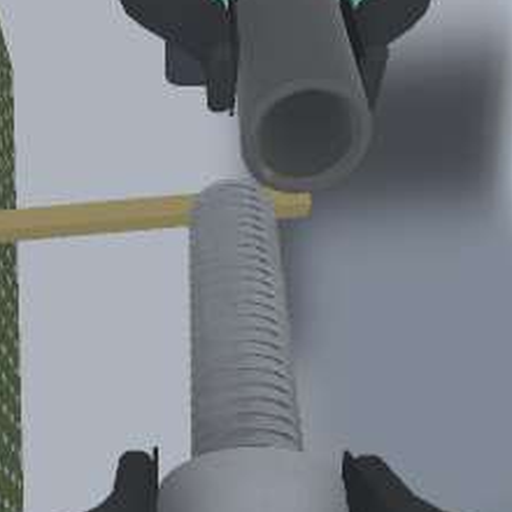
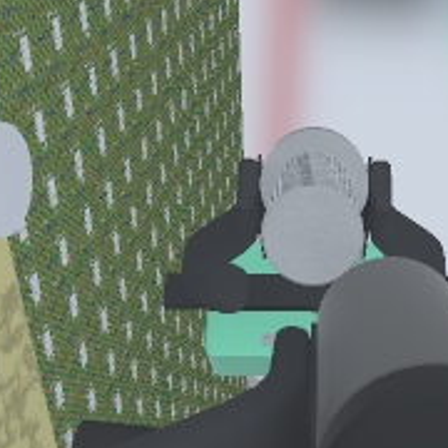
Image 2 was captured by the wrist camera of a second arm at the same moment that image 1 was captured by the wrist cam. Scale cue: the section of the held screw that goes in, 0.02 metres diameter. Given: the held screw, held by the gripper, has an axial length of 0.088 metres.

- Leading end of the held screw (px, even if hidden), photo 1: (231,212)
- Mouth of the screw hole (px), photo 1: (305,140)
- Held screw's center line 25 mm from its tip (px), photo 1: (236,289)
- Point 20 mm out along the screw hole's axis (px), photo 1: (315,198)
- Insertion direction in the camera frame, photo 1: [0.02, -0.81, 0.59]
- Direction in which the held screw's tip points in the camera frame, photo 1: [0.02, -0.81, 0.59]
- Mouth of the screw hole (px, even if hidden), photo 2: (389,327)
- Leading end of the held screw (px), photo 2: (313,237)
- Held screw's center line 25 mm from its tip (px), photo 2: (313,214)
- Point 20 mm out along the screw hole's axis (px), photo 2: (380,298)
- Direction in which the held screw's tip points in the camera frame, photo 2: [0.00, 0.26, -0.97]
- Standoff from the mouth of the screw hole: 3.7 mm
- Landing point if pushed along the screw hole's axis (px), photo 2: (313,241)
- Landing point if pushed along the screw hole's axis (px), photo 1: (230,202)
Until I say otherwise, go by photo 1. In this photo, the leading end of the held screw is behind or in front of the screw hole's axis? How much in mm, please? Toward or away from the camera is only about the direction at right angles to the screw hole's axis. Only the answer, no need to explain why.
12.8 mm behind
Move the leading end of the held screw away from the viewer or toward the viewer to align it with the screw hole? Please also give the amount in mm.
12.8 mm toward
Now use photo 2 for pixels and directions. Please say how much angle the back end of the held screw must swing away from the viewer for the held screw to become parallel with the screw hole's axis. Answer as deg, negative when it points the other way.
0.0
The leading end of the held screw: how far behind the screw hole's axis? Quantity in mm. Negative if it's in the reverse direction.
-18.9
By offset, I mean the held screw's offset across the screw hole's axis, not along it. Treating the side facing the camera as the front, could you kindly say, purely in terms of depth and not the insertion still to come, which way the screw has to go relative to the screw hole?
Toward the back
